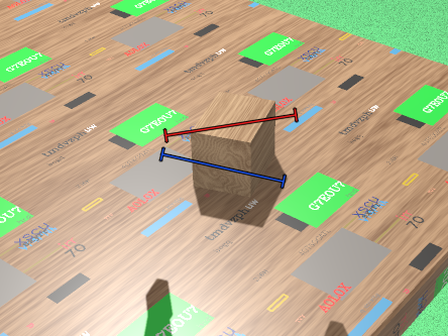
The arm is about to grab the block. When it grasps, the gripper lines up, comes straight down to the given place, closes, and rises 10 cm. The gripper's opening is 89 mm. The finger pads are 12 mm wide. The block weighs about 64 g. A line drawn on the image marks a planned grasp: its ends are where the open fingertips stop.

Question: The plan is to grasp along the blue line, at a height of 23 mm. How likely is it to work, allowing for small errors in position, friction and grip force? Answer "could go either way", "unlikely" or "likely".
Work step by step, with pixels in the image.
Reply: Open fingertips: (162, 154) and (283, 181)
Way in: clear.
The fingers overlap it by 23 mm from their tips.
Width at the pads: 42 mm
Once gripped, the pads press on it head-on.
Weight: about 64 g
Center of mass: (234, 143), 28 mm horizontally from the middle of where it's gripped
The pads can hold that.
Answer: likely
